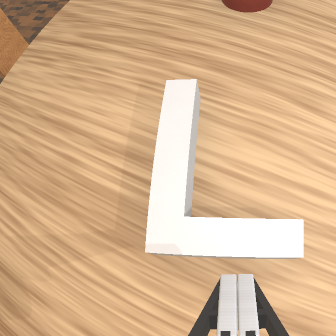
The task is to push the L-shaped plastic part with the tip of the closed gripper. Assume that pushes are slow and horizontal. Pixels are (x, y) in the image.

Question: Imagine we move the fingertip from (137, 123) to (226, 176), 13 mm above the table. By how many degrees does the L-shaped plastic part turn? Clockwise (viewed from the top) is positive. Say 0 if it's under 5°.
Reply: 27
